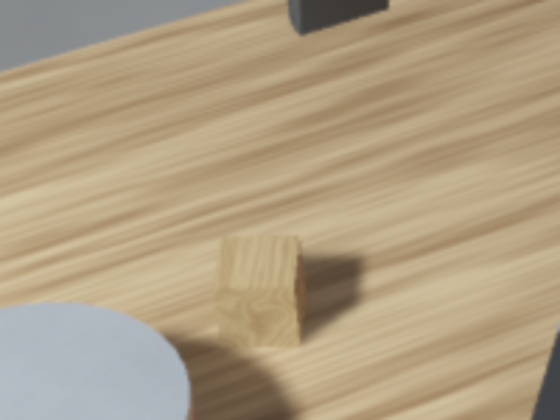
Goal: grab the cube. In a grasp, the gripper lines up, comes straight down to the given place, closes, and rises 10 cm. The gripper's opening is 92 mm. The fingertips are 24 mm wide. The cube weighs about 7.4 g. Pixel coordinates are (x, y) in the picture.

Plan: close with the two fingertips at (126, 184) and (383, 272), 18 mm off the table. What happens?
It slips out as the fingers close.
